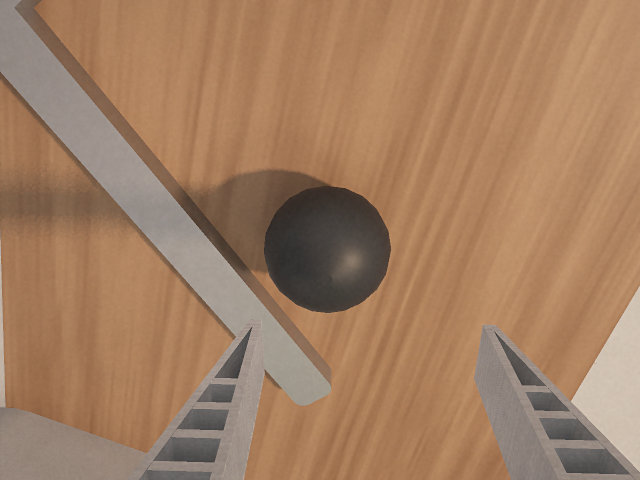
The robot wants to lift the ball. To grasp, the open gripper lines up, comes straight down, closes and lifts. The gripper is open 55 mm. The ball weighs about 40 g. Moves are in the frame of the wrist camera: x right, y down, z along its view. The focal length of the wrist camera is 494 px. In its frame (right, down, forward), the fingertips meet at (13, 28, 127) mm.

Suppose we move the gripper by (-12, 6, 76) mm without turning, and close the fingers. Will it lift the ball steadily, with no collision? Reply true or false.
false
